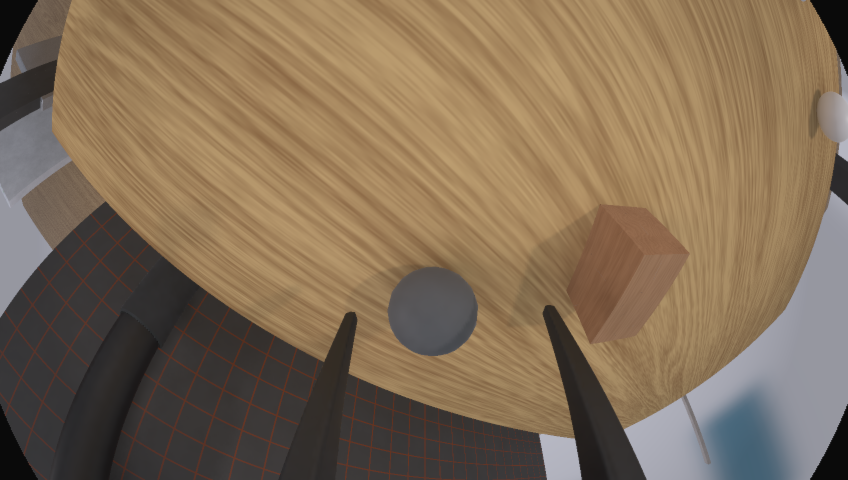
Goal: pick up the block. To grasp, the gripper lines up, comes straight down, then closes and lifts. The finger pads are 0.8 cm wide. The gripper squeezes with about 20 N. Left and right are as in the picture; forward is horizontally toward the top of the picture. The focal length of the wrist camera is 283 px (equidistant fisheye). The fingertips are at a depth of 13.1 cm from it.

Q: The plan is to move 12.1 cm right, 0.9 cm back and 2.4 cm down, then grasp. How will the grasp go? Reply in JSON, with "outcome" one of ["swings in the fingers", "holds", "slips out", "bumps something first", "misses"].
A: {"outcome": "holds"}

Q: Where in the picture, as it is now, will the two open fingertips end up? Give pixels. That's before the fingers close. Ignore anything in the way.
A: [567, 289] and [667, 277]
